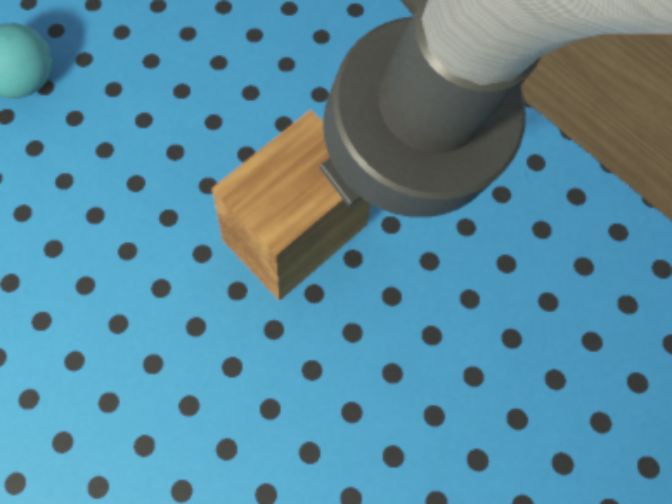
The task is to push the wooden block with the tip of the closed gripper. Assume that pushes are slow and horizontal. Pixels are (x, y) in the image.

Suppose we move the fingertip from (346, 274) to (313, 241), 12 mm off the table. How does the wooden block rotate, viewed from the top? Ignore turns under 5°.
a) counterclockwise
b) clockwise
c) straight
c
